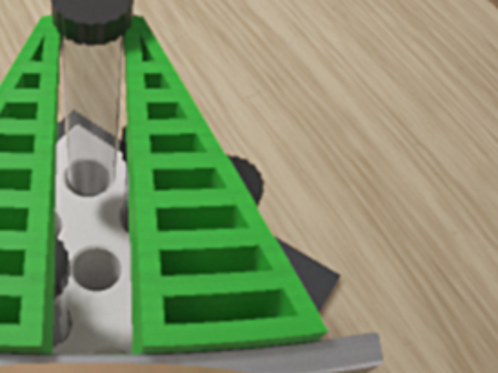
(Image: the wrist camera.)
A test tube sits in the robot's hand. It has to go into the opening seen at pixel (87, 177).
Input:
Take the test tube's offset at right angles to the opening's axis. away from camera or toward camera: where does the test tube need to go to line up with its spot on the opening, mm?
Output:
away from camera, 9.6 mm
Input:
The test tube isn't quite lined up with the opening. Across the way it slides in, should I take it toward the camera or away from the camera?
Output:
away
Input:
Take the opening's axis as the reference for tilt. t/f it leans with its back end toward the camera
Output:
true
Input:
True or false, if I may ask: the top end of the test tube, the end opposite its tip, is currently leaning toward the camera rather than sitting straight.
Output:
True
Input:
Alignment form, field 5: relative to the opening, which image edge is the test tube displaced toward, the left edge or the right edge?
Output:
Right edge
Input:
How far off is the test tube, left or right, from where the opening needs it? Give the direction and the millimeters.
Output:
1.5 mm right
